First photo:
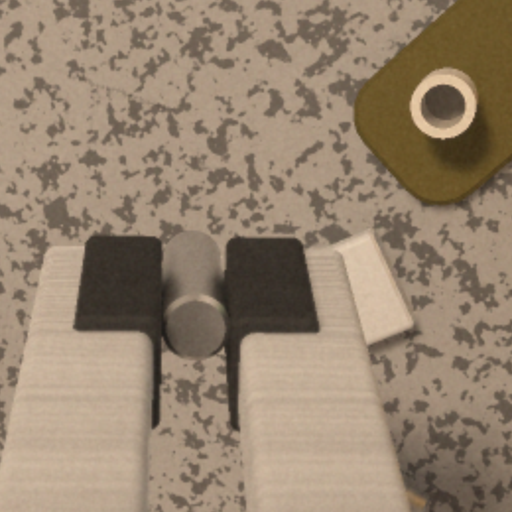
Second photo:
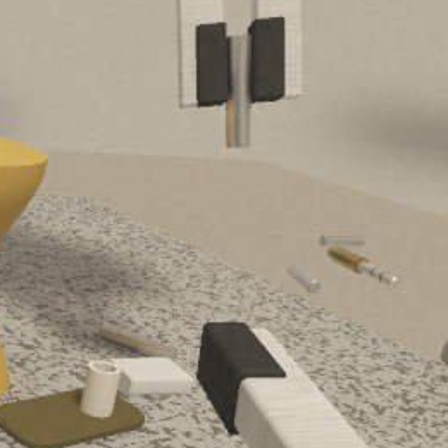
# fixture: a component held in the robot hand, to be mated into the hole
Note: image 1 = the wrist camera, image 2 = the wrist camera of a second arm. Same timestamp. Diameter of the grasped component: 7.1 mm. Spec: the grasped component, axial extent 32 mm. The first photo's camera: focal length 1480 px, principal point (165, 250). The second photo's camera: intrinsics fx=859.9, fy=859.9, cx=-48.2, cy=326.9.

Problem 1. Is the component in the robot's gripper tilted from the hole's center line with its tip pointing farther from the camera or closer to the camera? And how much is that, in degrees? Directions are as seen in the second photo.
0°
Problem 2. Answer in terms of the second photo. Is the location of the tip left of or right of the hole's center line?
Right
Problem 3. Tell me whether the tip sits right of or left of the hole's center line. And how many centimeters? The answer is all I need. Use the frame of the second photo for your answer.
Right, 2.5 cm
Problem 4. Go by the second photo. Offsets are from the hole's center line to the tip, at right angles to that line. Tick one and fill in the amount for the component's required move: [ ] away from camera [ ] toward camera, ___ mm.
Toward camera, 16 mm
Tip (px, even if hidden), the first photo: (192, 257)
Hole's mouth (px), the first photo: (443, 106)
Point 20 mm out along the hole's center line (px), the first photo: (437, 118)
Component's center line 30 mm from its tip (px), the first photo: (195, 323)
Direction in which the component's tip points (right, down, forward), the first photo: [0.01, -0.22, 0.97]
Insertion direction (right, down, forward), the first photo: [0.22, -0.18, 0.96]
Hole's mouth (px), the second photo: (104, 367)
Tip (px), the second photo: (238, 146)
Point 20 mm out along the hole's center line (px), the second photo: (116, 309)
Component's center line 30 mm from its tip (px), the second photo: (239, 41)
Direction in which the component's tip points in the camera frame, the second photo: [0.09, 0.95, 0.30]
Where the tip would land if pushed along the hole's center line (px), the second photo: (185, 367)
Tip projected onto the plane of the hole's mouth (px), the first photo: (280, 176)
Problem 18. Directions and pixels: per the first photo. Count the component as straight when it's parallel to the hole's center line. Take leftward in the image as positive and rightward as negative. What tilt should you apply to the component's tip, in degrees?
-13°
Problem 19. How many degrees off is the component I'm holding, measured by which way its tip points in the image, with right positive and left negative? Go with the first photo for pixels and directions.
-13°
